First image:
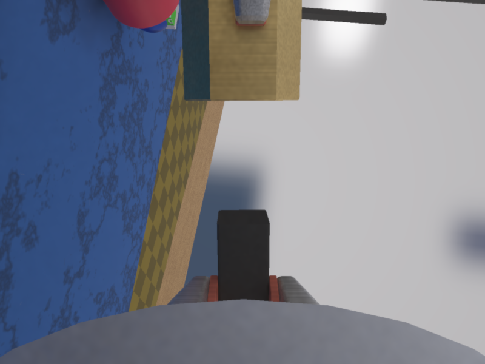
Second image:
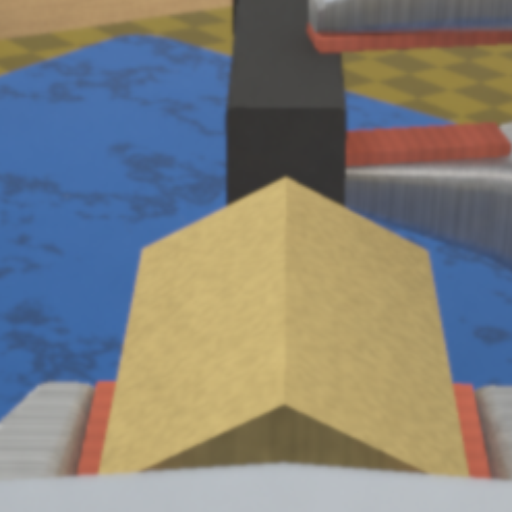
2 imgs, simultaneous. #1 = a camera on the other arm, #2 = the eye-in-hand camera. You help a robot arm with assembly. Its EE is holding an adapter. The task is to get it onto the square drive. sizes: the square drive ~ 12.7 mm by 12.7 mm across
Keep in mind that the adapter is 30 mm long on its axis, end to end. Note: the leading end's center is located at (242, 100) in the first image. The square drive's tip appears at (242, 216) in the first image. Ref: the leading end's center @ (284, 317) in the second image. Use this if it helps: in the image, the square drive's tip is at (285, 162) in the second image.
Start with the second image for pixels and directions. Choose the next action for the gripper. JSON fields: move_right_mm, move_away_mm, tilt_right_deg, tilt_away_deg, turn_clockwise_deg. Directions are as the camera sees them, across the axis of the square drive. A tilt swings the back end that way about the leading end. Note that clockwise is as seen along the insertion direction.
{"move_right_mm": 0.0, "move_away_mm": 0.0, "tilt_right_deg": 0, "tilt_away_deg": 0, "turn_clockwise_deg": 0}
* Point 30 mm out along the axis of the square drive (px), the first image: (242, 95)
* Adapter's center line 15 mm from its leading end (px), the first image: (241, 34)
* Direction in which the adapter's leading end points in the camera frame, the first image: [0.00, 0.98, 0.20]
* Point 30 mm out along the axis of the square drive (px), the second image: (284, 325)
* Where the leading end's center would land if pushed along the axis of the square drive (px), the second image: (285, 162)
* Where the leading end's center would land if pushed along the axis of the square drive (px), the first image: (242, 216)
